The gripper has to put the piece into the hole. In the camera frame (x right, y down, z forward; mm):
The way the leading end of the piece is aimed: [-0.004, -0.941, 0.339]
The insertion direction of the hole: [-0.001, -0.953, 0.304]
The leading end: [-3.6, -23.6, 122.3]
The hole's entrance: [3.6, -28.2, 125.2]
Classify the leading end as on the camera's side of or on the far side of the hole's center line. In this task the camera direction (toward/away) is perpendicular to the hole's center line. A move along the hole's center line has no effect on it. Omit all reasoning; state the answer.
camera's side
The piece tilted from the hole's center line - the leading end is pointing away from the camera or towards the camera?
away
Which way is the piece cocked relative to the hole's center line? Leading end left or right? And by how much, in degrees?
0°
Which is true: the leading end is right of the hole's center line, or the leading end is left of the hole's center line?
left
